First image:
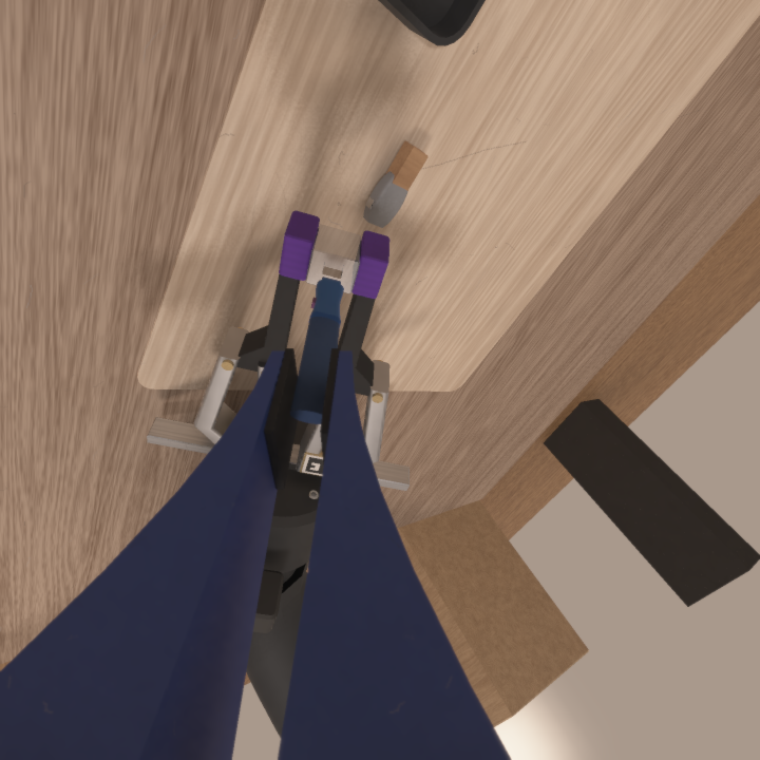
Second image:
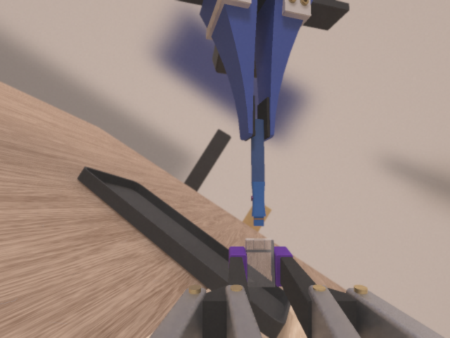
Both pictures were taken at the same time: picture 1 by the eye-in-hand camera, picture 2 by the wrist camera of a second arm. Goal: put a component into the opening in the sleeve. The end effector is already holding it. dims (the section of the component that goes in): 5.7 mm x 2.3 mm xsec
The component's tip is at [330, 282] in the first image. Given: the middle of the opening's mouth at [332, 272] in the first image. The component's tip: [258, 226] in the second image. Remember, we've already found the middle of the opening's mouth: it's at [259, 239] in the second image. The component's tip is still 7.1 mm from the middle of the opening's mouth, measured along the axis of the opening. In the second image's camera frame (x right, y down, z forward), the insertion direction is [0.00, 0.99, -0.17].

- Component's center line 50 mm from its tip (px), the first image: [316, 379]
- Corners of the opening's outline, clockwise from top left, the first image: [323, 266], [342, 271], [340, 279], [321, 274]
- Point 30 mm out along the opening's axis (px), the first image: [324, 318]
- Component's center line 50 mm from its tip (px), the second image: [257, 140]
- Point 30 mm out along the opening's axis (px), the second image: [257, 185]
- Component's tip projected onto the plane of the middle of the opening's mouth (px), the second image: [259, 239]
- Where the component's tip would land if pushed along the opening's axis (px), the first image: [332, 272]
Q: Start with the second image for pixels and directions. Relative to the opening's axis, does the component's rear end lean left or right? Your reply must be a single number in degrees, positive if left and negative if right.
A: 0
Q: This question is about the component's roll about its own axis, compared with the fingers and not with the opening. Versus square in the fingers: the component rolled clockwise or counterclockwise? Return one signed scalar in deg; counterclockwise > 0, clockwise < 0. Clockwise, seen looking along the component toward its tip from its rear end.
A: -16
